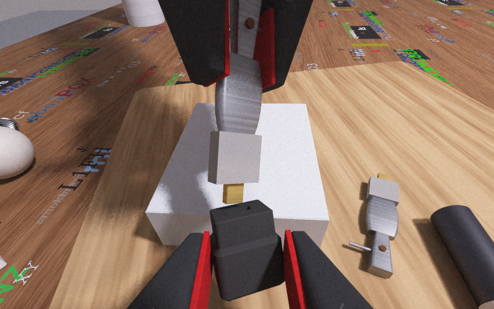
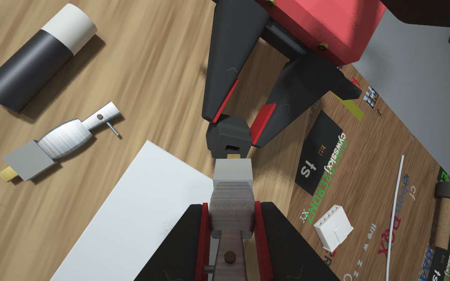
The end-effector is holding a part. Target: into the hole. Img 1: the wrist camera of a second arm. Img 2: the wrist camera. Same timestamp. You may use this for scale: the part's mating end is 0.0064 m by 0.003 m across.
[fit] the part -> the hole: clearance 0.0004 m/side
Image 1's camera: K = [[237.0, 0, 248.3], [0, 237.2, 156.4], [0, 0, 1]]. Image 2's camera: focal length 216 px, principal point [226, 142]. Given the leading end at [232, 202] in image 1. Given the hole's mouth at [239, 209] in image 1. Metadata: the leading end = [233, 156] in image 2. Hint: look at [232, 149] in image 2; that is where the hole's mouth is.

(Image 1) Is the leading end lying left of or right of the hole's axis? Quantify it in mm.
Left, 1.8 mm

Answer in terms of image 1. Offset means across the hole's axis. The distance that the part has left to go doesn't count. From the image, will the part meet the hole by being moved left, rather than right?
No

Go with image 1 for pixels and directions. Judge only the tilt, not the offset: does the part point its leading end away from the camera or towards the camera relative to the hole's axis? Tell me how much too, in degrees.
Towards, 2°

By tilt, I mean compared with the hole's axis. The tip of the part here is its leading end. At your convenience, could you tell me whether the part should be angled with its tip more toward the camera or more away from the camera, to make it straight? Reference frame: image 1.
Away

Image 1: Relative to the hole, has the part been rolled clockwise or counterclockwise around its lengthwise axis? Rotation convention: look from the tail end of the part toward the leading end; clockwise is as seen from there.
Counterclockwise

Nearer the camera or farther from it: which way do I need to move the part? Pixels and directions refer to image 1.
Nearer the camera.

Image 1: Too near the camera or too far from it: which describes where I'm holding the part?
Too far from it.

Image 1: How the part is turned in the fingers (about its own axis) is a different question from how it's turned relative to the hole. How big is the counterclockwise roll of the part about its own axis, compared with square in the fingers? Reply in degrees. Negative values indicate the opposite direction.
0

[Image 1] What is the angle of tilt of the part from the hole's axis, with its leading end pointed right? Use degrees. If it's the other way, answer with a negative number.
-12

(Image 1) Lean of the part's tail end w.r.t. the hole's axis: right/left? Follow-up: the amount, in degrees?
Right, 12°
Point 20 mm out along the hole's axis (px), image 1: [230, 147]
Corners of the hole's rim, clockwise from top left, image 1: [227, 210], [248, 205], [251, 208], [229, 213]
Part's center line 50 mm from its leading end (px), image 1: [242, 48]
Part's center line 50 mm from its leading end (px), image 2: [231, 244]
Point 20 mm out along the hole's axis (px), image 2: [240, 174]
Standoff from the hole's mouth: 1.9 mm
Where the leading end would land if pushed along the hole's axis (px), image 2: [233, 154]
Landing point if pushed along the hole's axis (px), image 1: [233, 208]

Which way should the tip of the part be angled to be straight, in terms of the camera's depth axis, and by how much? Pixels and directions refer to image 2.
Toward the camera, 7°

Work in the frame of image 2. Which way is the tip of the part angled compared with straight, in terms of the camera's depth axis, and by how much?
Away from the camera, 7°
